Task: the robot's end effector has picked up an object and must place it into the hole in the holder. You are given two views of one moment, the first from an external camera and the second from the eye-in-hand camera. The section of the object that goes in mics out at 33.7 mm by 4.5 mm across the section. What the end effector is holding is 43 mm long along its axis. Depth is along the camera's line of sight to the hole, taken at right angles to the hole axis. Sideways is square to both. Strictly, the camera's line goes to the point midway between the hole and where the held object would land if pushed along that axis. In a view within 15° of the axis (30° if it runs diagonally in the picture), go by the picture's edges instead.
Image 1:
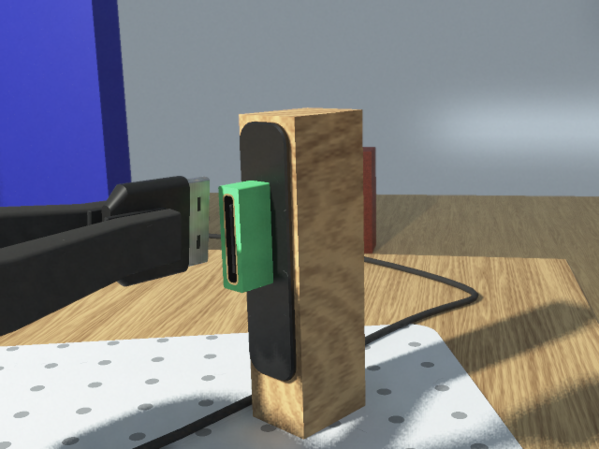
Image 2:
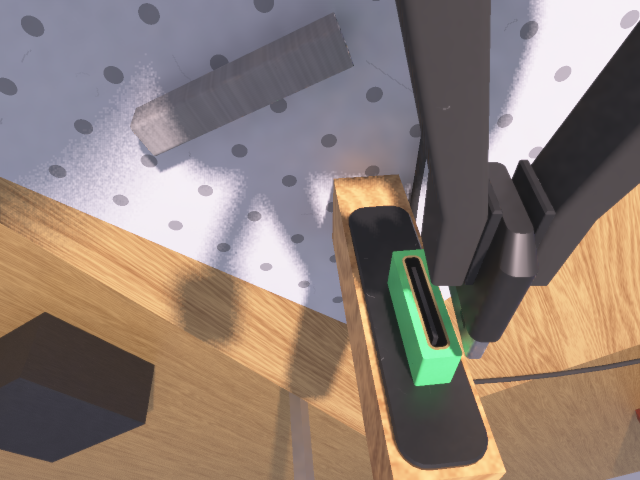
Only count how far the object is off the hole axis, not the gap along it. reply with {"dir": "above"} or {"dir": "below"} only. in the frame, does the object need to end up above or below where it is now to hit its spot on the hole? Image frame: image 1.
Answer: {"dir": "below"}

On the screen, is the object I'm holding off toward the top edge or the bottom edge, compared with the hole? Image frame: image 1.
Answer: top

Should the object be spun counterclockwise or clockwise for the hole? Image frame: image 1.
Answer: Counterclockwise

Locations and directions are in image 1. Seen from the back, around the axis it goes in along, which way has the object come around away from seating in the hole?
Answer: Clockwise

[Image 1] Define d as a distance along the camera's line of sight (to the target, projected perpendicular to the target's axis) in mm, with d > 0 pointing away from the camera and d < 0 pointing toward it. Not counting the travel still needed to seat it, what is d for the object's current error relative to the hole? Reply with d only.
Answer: 5.3

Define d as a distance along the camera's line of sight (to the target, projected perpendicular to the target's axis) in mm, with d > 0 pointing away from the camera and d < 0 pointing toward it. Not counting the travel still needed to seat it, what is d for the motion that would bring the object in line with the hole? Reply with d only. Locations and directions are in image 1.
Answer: -5.3

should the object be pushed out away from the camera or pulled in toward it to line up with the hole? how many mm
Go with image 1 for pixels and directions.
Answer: pulled in toward the camera, 5.3 mm
